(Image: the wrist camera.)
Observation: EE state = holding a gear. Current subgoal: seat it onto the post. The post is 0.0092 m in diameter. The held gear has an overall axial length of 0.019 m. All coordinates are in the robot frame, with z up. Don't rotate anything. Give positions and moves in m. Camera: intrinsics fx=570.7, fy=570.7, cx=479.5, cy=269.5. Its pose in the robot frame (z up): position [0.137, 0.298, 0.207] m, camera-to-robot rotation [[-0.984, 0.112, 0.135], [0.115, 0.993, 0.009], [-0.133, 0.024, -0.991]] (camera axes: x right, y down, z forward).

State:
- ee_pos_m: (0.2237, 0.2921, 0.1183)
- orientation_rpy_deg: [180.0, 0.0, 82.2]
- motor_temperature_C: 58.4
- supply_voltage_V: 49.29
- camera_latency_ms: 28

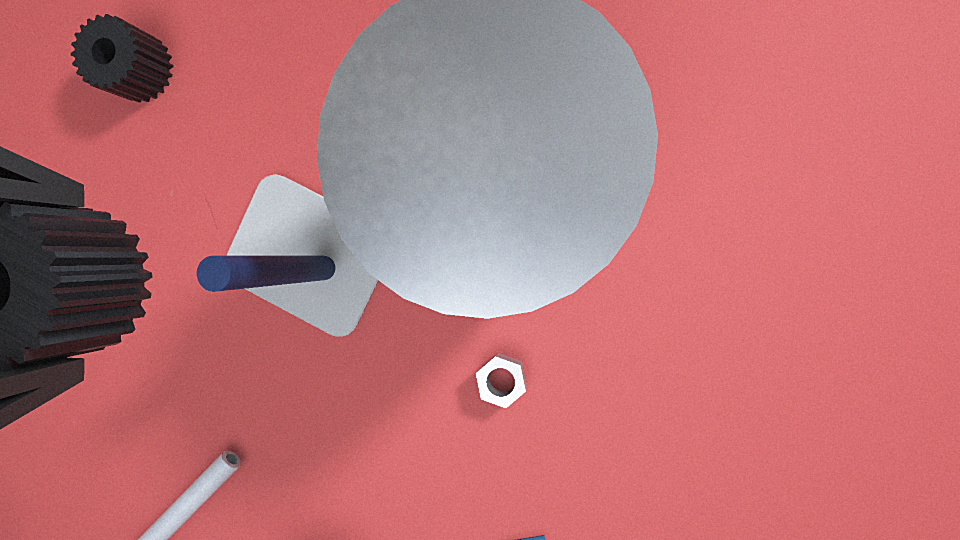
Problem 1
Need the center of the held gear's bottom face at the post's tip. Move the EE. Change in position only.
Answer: (0.0001, 0.0000, -0.0395)
